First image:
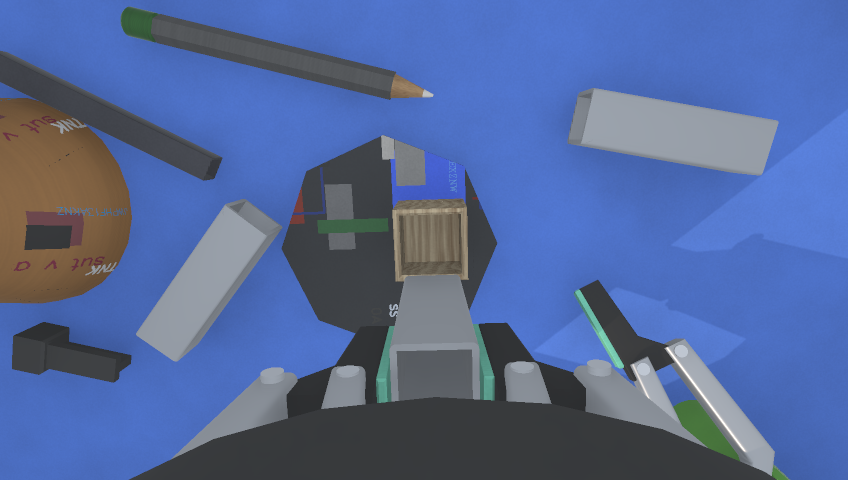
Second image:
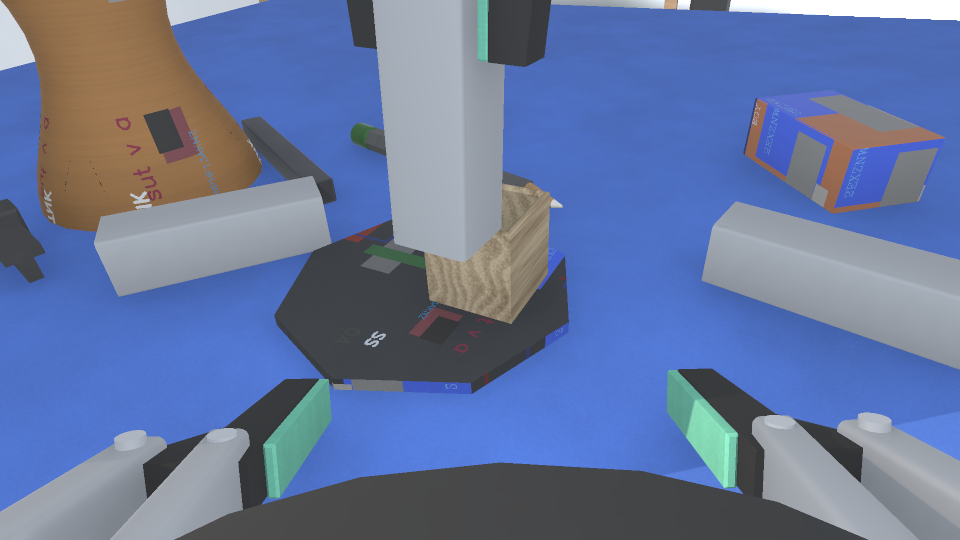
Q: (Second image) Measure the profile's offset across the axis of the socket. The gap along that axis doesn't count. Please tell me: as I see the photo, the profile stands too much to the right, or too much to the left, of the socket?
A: Too much to the left
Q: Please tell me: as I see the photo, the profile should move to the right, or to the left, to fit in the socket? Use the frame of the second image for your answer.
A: To the right
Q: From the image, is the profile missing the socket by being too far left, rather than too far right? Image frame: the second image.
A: Yes
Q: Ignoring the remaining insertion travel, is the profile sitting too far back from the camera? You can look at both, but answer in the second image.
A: No.
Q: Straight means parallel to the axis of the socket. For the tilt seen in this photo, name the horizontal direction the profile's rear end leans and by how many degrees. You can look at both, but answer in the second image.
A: Right, 2°
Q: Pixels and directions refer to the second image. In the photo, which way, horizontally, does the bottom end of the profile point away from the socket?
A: Left
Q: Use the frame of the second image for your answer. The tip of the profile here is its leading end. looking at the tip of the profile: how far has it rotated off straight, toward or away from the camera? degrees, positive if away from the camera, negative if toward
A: -2°
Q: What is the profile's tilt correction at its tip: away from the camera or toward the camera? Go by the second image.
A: The tip needs 2° away from the camera.
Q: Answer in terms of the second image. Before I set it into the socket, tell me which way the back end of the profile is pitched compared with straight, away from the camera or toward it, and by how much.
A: Away from the camera by 2°
